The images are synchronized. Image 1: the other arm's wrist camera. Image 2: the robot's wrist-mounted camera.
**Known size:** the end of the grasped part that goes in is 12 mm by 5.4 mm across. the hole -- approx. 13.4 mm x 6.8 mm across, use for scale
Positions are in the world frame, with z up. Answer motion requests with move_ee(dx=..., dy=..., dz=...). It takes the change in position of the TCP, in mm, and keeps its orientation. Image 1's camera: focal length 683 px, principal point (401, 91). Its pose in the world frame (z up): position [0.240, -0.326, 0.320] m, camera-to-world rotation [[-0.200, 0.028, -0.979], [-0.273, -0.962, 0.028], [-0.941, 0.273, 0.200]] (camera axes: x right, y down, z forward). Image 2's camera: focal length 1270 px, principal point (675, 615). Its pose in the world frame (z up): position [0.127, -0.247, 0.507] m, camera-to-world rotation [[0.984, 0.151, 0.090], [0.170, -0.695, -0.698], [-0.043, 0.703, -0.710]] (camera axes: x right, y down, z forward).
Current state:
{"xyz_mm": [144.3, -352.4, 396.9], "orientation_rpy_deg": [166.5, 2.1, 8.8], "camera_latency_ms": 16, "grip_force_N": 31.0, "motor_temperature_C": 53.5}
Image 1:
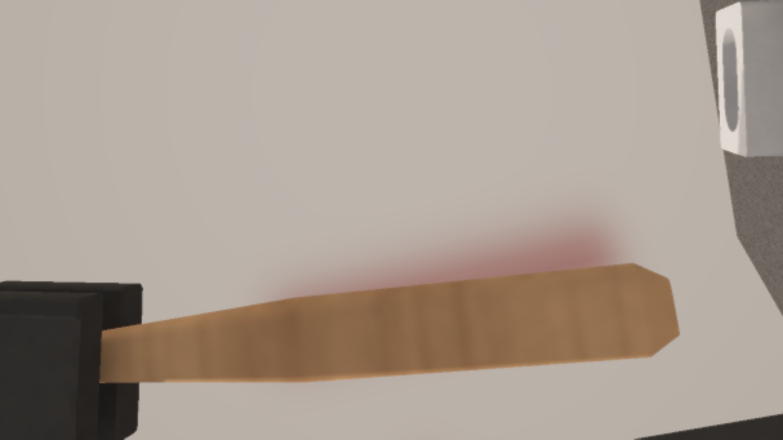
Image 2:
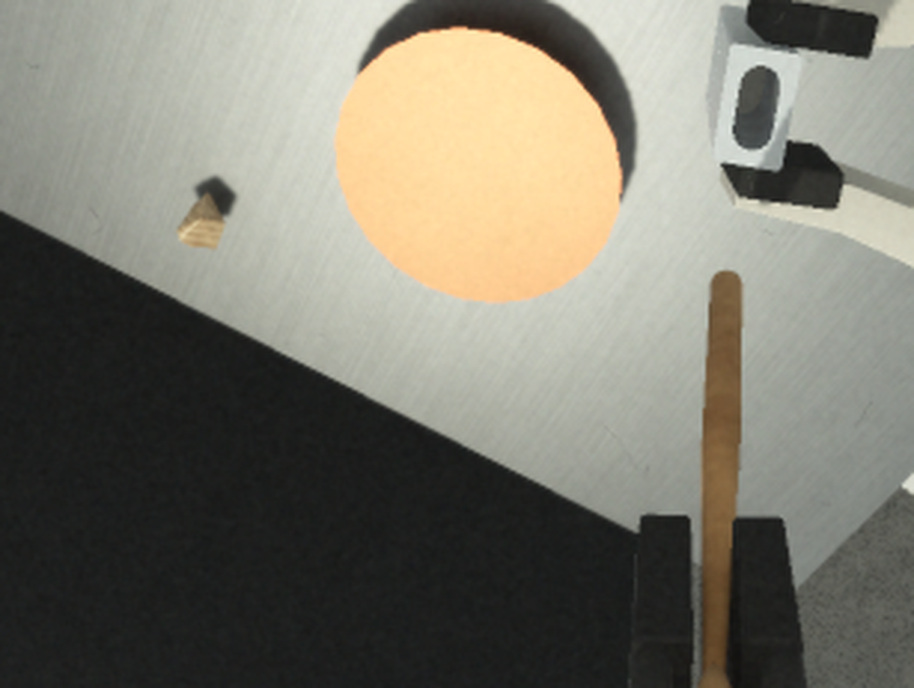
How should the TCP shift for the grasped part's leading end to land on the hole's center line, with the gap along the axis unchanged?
move_ee(dx=-0.4, dy=28.4, dz=-6.9)

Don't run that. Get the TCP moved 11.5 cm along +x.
move_ee(dx=115.0, dy=0.0, dz=0.0)
